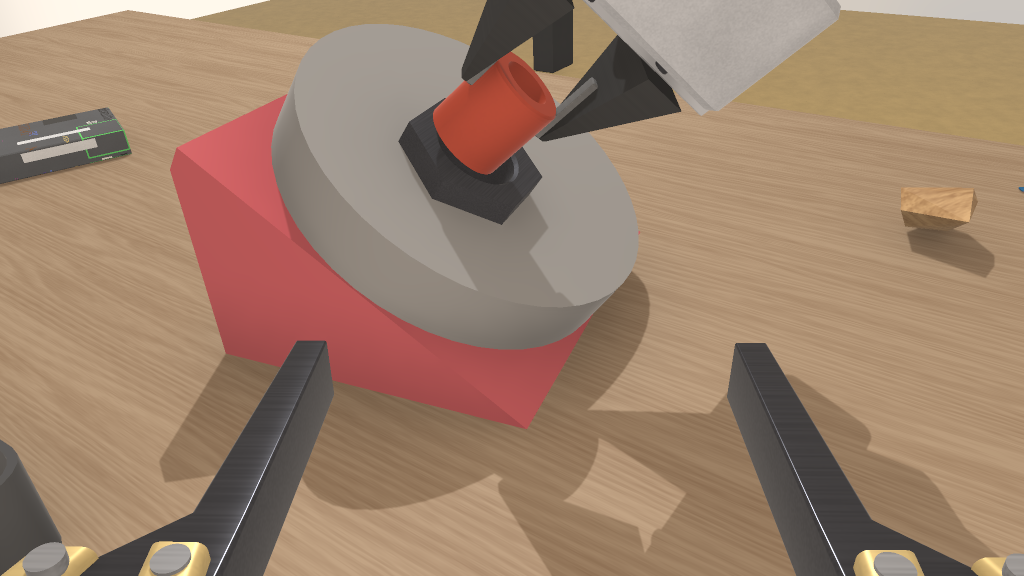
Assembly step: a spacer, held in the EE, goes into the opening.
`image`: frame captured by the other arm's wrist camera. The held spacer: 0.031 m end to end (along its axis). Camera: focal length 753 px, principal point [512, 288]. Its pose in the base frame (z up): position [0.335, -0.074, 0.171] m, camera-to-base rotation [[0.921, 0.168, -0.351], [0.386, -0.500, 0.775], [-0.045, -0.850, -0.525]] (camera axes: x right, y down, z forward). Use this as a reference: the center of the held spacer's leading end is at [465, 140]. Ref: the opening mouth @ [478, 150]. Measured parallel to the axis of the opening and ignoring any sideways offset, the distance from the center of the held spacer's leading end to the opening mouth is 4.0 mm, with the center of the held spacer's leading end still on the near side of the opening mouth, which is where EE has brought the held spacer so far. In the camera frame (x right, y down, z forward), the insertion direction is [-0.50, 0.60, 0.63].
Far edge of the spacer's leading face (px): [473, 125]
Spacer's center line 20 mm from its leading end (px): [505, 103]
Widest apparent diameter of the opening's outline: 87 px
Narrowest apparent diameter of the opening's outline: 46 px
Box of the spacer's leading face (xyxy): [433, 106, 495, 174]
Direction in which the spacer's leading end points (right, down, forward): [-0.70, 0.52, 0.48]
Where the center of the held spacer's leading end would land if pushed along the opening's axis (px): [459, 148]
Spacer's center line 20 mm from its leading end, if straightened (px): [492, 96]
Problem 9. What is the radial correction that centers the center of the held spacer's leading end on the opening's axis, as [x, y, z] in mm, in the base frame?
[4.0, 6.6, -2.8]
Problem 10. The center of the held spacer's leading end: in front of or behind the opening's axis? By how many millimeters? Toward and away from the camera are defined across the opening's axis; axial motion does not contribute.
In front, 6 mm
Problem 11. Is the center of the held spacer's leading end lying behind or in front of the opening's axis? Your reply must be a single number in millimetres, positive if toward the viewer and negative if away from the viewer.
6
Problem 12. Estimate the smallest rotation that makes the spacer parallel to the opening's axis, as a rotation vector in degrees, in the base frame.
[8, -12, -5]
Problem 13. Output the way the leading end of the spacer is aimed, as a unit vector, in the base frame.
[-0.73, -0.16, -0.67]
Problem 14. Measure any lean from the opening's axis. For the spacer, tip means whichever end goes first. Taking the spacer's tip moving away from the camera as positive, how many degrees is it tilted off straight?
-7°
